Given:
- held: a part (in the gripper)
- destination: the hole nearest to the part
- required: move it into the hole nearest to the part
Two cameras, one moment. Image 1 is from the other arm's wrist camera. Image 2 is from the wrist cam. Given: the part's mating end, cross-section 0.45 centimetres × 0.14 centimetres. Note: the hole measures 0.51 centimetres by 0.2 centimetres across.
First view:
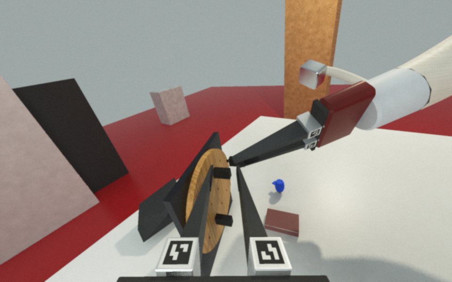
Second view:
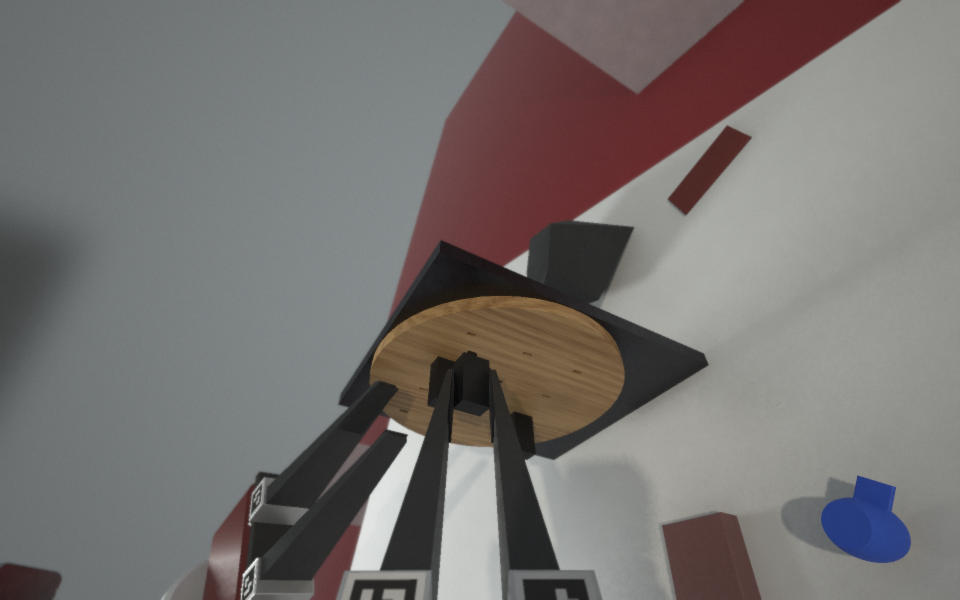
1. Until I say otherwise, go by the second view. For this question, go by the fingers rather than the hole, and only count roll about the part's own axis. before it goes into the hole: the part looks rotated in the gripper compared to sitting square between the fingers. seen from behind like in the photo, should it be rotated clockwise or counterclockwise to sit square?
counterclockwise
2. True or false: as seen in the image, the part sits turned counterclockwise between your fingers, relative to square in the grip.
False
